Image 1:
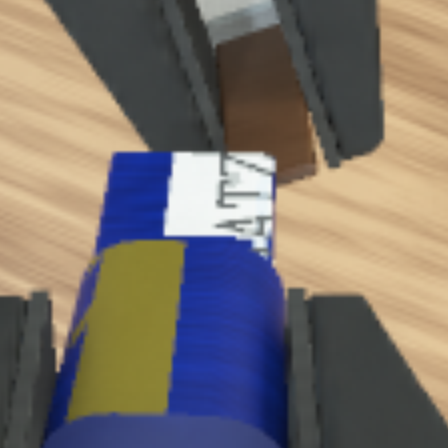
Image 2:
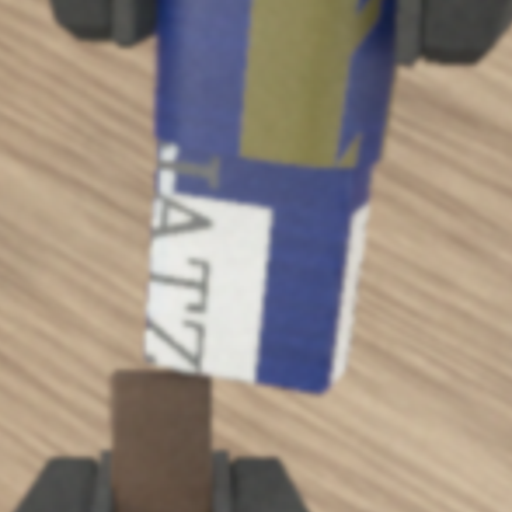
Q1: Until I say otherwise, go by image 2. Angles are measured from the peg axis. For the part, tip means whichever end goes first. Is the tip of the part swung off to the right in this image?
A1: No.
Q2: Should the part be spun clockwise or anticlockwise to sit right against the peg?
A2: anticlockwise
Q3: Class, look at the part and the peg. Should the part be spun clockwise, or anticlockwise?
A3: anticlockwise
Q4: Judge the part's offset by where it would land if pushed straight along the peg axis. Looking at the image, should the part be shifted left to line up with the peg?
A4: Yes
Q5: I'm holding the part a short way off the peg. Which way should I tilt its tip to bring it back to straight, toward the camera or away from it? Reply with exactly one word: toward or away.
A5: toward
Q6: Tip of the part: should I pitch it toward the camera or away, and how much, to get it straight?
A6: Toward, 5°
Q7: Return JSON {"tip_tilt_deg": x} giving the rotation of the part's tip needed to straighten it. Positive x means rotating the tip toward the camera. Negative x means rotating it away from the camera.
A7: {"tip_tilt_deg": 5}
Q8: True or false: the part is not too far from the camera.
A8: True
